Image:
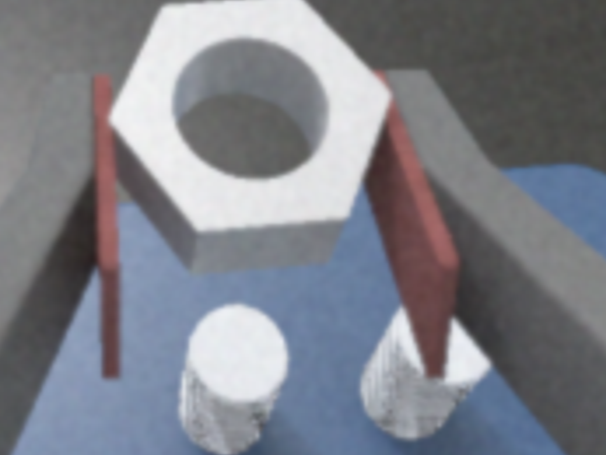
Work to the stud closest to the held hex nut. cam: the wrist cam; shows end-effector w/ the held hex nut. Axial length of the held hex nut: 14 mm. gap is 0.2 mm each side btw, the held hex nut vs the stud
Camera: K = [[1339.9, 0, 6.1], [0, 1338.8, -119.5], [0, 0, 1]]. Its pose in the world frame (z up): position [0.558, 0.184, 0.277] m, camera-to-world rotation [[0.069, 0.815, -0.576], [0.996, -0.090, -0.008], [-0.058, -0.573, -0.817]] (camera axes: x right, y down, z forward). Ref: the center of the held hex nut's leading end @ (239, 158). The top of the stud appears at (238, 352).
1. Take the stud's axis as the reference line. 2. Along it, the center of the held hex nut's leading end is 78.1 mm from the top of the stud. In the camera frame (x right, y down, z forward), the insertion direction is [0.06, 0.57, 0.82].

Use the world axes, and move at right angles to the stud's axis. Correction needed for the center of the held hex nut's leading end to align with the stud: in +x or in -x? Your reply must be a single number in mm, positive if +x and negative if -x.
0.2

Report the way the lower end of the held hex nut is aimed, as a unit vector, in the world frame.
[0.00, 0.00, -1.00]

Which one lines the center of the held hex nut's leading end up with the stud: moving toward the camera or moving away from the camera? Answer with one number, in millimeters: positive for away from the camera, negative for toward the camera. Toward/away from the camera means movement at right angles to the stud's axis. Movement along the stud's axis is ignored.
2.3

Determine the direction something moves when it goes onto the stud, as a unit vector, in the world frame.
[0.00, 0.00, -1.00]

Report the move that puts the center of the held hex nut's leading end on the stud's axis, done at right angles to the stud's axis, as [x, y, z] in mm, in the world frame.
[0.2, 6.5, 0.0]
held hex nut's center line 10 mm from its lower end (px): (247, 121)
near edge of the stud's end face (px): (228, 397)
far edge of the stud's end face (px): (249, 309)
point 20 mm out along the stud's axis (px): (250, 314)
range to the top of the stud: 23.1 cm
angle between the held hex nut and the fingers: 59°
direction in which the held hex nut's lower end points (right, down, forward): [0.06, 0.57, 0.82]
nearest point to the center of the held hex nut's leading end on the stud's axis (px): (296, 155)
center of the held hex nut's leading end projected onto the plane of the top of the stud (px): (198, 354)
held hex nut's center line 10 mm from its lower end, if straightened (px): (247, 121)
